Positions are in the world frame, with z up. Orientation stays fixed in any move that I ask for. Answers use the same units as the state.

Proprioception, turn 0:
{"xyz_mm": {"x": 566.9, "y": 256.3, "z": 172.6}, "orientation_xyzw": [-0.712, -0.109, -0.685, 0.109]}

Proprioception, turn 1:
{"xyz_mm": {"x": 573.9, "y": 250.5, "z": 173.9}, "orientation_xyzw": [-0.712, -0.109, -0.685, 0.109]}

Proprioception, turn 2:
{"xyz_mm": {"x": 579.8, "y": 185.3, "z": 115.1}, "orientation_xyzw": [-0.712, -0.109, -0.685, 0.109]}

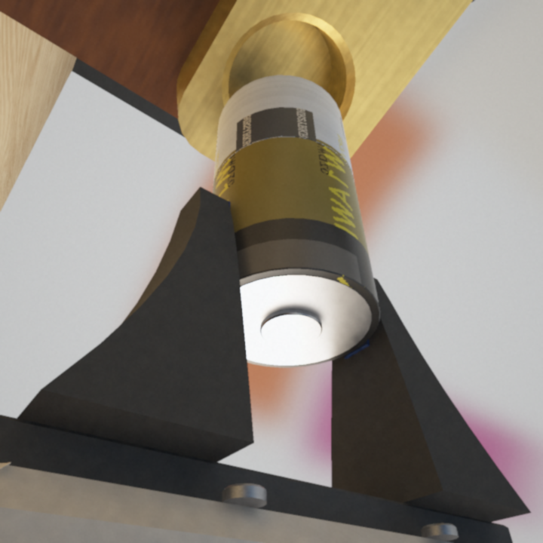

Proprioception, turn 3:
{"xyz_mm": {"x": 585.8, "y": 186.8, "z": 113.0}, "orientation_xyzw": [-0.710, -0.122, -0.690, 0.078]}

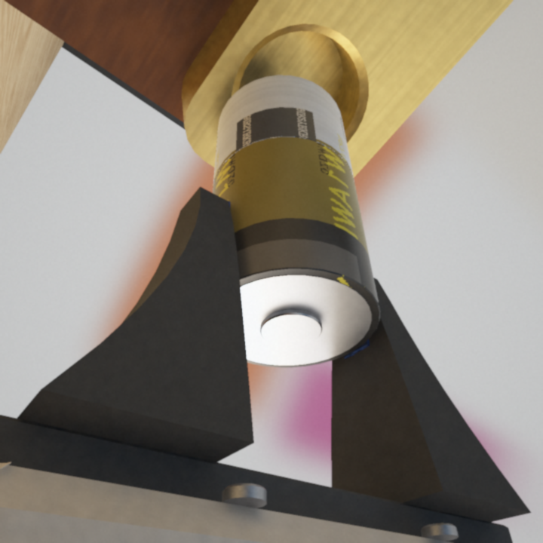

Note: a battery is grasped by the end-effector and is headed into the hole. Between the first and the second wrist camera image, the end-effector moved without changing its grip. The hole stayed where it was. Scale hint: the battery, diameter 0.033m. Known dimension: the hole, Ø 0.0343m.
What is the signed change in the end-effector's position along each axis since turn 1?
{"x": 11.9, "y": -63.7, "z": -60.9}
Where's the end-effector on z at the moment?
113.0
